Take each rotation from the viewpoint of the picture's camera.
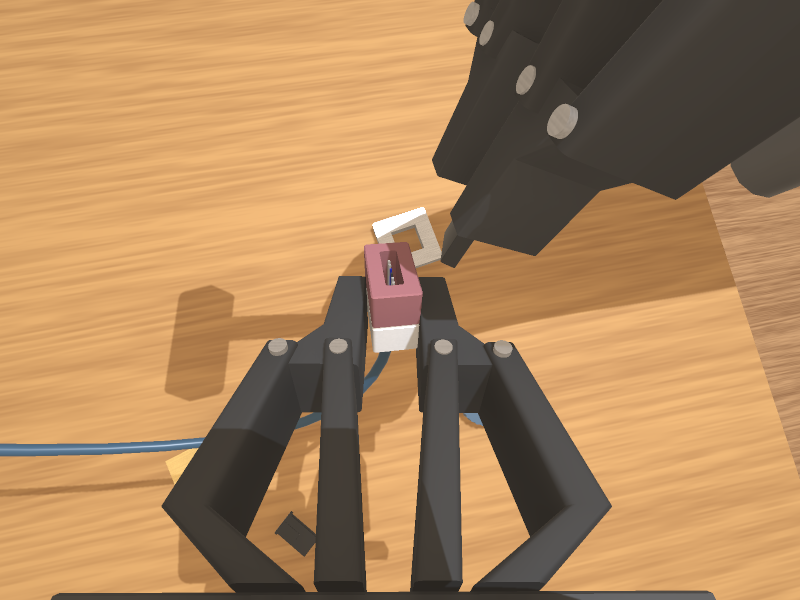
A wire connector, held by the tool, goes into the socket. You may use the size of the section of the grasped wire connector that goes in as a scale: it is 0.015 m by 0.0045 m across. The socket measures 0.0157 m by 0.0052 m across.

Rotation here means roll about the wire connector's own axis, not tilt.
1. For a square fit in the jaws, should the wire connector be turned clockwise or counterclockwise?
counterclockwise
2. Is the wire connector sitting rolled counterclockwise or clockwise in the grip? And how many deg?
clockwise, 18 deg
